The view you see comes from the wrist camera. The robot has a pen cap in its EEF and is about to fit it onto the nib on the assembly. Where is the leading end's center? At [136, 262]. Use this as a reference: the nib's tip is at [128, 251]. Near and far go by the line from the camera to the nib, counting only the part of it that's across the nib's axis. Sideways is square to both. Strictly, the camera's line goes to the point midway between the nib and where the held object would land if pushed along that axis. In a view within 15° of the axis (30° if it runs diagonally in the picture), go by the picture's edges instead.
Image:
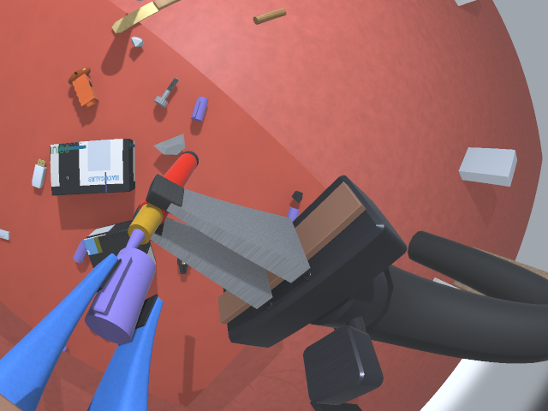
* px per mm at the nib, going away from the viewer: 1.6
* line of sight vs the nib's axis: 49.0 degrees
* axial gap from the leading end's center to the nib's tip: 0.9 mm
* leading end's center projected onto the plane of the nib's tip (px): [137, 261]

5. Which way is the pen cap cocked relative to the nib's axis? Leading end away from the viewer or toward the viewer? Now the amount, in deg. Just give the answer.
toward, 1.2 degrees

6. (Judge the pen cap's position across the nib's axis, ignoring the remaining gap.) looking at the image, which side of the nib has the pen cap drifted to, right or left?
right

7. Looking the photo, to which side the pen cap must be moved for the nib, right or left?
Left

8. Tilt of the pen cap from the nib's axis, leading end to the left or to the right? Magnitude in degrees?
left, 1.2 degrees

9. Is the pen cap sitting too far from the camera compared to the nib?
Yes
